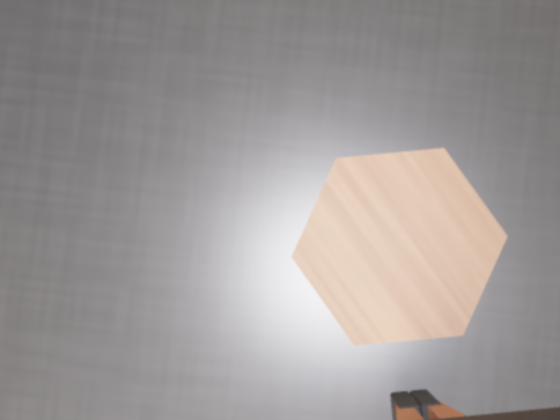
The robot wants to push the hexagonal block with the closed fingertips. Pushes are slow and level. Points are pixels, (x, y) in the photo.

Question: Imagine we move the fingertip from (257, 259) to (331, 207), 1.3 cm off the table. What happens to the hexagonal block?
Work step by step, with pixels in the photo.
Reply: In the photo, it goes mostly right.
The center of mass is at (396, 247).
The push's line passes above the center of mass.
Pushing right, above the center of mass, turns it clockwise.
Answer: It slides, and turns clockwise by about 20° (seen from above).
